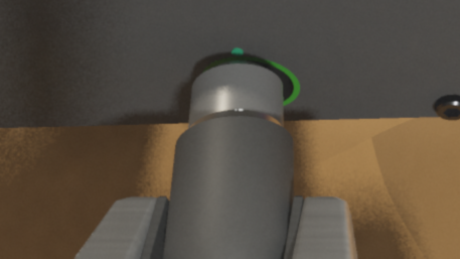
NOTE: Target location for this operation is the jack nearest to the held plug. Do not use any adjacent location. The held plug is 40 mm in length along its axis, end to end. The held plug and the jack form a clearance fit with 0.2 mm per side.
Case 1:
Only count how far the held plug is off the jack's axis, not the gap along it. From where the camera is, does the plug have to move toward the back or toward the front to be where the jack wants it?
back
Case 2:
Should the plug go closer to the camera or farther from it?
Farther
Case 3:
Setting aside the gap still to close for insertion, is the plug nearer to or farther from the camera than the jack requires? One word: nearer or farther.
nearer
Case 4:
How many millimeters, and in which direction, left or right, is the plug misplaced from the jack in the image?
2.4 mm, left
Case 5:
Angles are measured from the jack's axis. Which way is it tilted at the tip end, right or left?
left
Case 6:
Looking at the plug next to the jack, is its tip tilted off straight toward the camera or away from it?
Its tip is tilted off away from the camera.
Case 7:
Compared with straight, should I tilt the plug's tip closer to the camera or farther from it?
Closer to the camera.
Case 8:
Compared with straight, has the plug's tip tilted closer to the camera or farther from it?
Farther from the camera.
